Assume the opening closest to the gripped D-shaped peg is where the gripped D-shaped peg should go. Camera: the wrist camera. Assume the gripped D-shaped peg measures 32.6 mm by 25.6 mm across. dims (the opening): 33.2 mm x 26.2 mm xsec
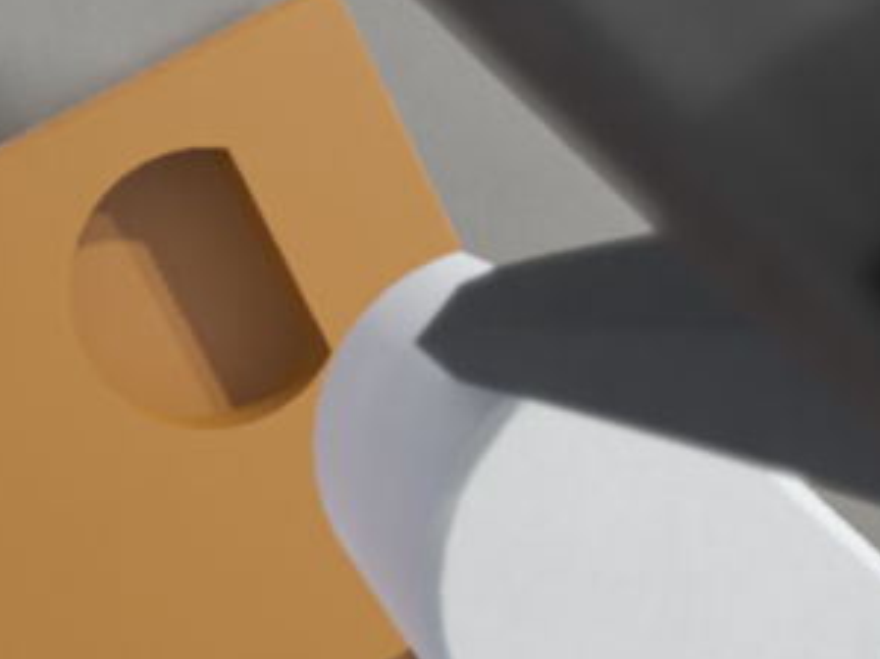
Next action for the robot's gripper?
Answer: Tilt the gripped D-shaped peg's rear end 6 degrees right and 3 degrees toward the top of the picture, pivoting on its leading end. Roll it 22 degrees clockwise, as seen from its rear end. Shift the gripped D-shaped peg 10.5 mm left and 7.8 mm toward the top of the picture. Then slide it straight in.
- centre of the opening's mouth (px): (211, 290)
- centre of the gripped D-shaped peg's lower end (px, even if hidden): (502, 437)
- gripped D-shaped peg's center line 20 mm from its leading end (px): (567, 488)
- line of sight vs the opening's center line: 12 degrees
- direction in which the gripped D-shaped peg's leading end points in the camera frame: [-0.20, -0.24, 0.95]
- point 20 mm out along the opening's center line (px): (247, 302)
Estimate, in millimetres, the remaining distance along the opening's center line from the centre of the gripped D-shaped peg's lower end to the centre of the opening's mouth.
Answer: Hard to tell from nearly end-on: probably 56 to 80 mm. A look from the side would settle it.
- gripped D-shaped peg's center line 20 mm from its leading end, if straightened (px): (593, 474)
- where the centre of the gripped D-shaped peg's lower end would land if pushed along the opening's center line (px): (298, 354)
